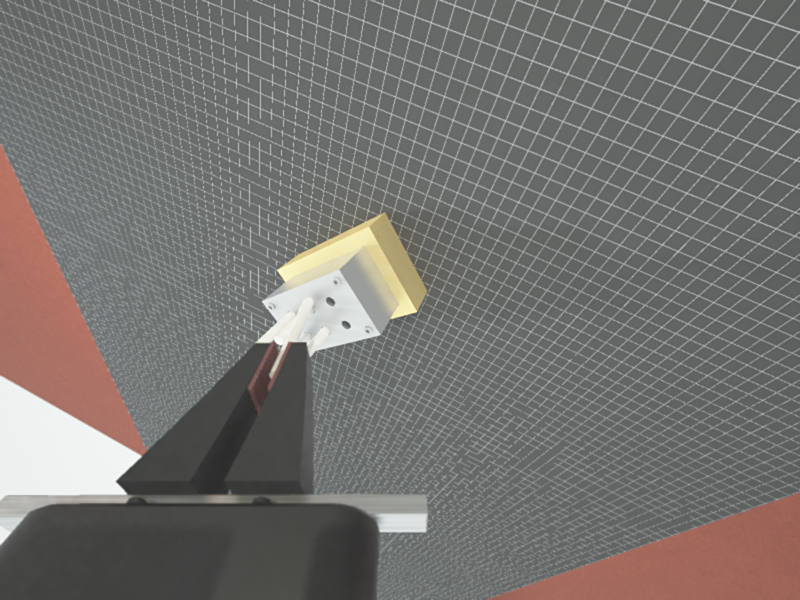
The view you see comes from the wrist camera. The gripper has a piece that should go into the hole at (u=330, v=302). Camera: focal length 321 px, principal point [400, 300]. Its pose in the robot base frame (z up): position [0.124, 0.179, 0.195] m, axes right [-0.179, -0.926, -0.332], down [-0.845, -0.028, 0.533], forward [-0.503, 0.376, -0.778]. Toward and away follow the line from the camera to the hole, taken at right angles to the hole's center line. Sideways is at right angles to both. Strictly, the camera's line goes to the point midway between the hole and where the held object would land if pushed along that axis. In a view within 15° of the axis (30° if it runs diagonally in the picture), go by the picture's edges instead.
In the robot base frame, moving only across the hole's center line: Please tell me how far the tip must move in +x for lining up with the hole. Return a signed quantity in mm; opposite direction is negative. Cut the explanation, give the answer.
-2.8
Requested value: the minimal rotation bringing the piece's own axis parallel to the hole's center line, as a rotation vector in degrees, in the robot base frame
[-19, 2, 0]
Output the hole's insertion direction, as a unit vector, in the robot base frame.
[0.00, 0.00, -1.00]
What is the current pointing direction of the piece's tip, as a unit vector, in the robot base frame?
[0.04, 0.33, -0.94]
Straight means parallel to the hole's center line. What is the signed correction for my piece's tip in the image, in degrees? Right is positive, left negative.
13°
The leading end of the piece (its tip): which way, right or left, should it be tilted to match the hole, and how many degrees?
Right, 13°
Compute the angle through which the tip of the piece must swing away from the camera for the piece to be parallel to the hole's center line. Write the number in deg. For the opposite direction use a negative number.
-14
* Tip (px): [310, 299]
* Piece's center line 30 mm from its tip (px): [296, 330]
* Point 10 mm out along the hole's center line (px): [321, 311]
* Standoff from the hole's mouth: 1.7 mm
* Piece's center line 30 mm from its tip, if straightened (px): [278, 329]
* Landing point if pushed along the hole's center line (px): [311, 297]
